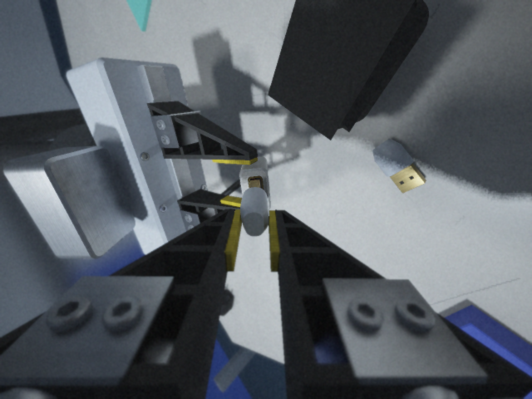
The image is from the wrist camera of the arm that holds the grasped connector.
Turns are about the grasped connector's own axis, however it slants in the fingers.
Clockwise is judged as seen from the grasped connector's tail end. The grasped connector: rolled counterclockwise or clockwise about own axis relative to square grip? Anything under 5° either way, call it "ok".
Counterclockwise
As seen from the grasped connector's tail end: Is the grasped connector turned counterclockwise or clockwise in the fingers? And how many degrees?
Counterclockwise, 7°
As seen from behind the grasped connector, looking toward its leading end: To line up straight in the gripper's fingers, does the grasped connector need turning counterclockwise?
No
